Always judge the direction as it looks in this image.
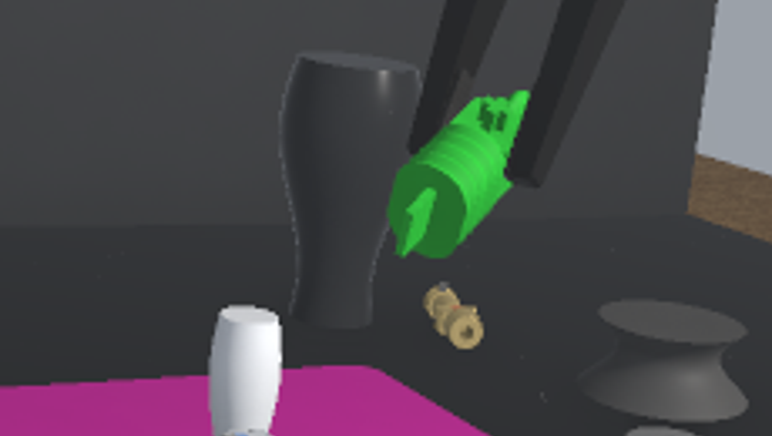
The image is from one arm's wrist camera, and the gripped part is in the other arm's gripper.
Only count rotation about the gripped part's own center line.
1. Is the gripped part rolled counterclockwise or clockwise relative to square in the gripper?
Clockwise
